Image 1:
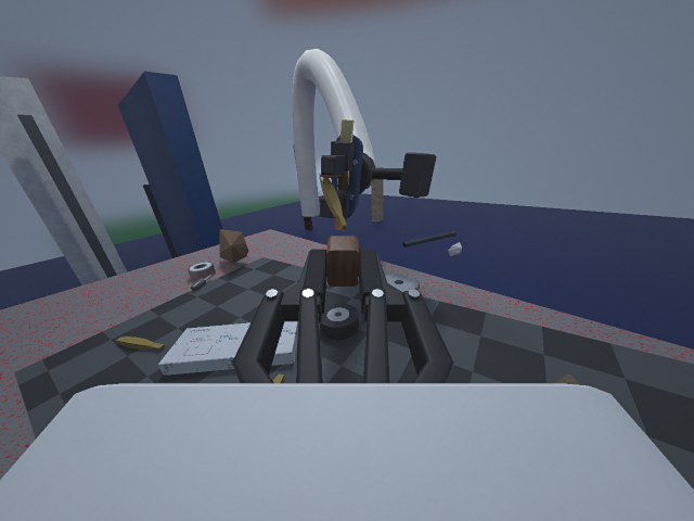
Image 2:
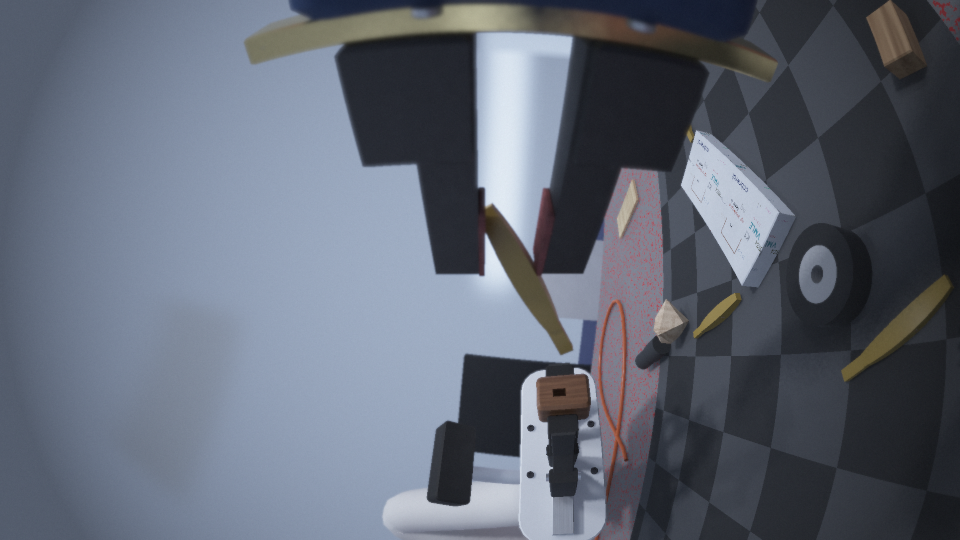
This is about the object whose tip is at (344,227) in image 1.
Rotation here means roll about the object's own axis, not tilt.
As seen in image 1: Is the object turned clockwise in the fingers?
no
